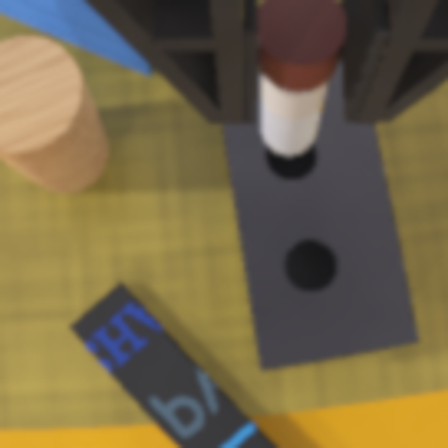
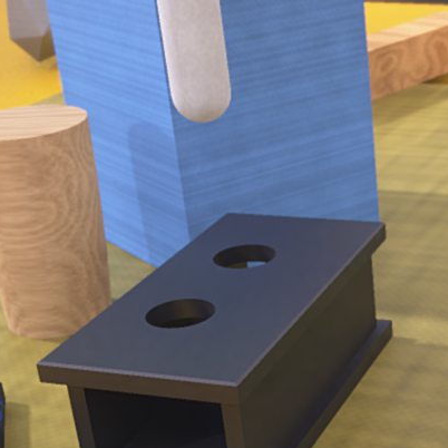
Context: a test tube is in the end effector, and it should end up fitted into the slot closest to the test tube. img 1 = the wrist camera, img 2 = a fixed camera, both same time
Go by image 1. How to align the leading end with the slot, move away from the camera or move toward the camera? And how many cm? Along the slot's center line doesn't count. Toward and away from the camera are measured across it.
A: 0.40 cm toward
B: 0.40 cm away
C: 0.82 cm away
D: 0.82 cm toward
B
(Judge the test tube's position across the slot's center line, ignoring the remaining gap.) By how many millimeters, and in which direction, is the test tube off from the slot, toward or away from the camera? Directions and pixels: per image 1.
4.0 mm toward the camera
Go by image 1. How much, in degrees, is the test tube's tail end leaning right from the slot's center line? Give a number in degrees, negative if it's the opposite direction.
-0.4
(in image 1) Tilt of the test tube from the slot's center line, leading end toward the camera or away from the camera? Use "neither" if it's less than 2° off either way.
neither
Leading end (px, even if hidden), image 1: (288, 135)
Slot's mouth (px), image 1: (291, 155)
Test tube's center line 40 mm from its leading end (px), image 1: (298, 48)
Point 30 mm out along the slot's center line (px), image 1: (299, 109)
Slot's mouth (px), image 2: (244, 256)
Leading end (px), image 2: (205, 120)
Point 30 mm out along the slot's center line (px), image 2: (224, 93)
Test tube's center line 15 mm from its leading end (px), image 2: (192, 31)
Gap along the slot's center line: 2.62 cm
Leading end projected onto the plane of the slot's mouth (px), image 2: (224, 262)
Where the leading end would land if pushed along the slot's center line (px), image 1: (283, 171)
